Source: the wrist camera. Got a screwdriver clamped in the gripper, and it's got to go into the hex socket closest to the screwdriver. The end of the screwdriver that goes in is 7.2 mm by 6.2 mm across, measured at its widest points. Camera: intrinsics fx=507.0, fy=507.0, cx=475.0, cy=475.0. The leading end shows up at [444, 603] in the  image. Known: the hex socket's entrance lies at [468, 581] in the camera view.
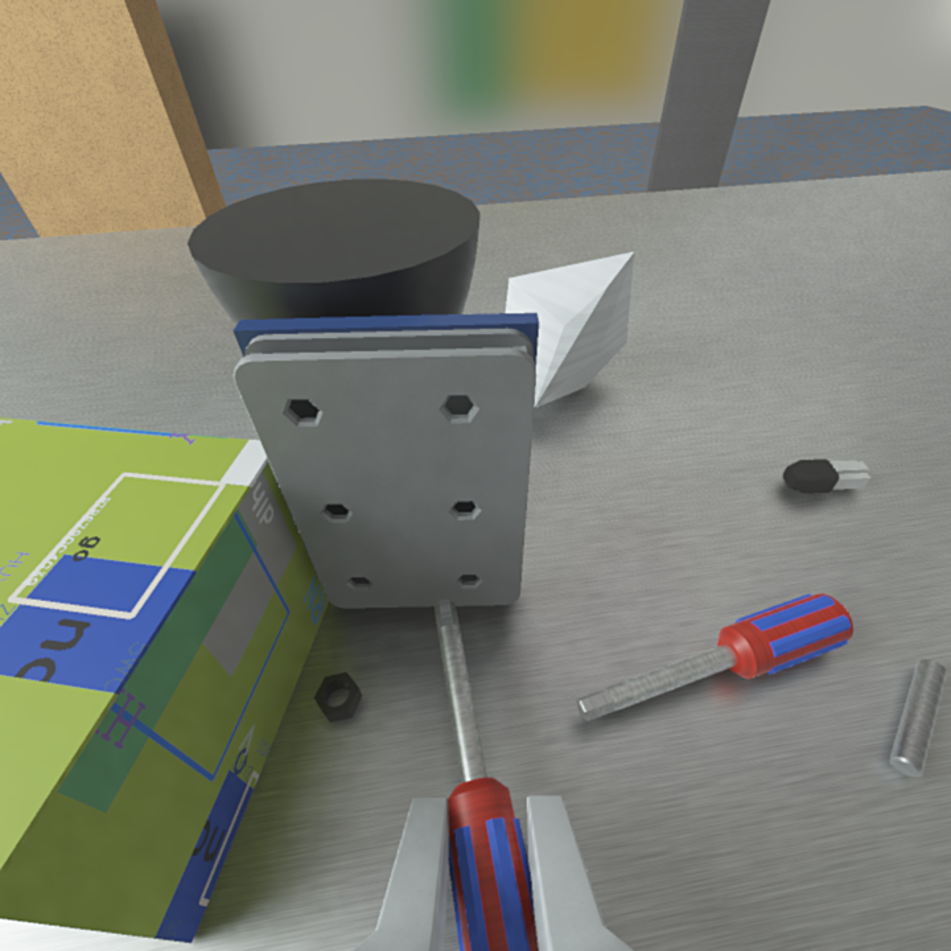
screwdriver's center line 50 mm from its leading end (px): [471, 763]
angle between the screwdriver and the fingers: 46 degrees
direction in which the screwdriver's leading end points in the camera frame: [-0.19, -0.71, 0.68]
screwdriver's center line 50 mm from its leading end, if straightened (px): [438, 765]
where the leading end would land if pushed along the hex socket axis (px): [444, 585]
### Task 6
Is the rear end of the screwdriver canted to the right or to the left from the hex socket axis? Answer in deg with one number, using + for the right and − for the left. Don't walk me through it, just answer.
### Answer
11
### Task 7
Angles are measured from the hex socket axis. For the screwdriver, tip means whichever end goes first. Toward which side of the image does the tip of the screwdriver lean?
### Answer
Left
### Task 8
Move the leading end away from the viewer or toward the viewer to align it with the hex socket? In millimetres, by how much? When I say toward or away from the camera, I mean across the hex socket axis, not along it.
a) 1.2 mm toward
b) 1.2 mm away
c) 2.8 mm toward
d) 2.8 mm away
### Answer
c
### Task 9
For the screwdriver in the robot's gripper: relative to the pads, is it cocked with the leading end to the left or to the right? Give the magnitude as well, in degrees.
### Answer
left, 10 degrees
